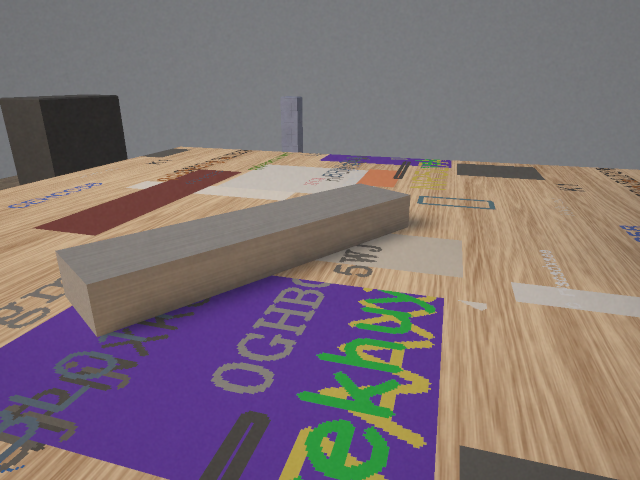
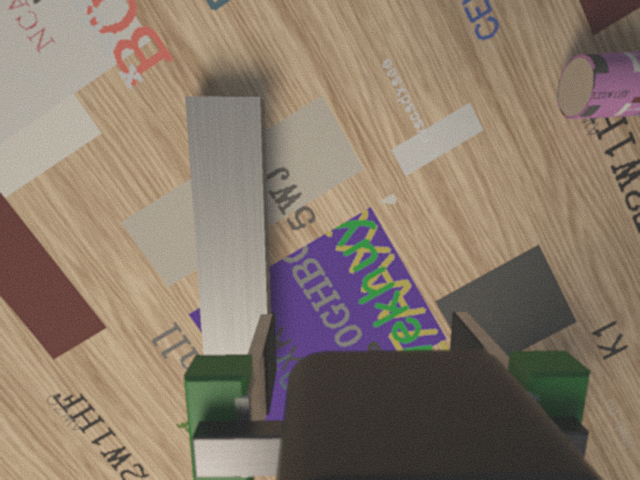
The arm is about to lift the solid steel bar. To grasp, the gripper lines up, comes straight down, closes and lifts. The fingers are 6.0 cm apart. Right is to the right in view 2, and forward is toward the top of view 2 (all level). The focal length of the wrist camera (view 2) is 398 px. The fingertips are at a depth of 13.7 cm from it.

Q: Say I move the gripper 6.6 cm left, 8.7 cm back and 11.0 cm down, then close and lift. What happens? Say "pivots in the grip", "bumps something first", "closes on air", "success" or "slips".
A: pivots in the grip

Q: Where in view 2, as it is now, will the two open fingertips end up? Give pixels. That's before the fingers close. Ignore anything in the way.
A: [195, 384] and [286, 383]

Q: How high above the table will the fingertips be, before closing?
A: 0.9 cm

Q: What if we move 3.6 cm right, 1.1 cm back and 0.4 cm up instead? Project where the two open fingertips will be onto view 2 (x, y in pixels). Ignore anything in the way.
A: [379, 376] and [554, 374]

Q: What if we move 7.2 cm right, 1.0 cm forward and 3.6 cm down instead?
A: [452, 281] and [591, 279]

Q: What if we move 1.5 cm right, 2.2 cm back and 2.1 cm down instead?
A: [320, 366] and [466, 364]

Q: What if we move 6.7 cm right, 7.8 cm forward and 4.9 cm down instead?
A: [441, 116] and [583, 115]
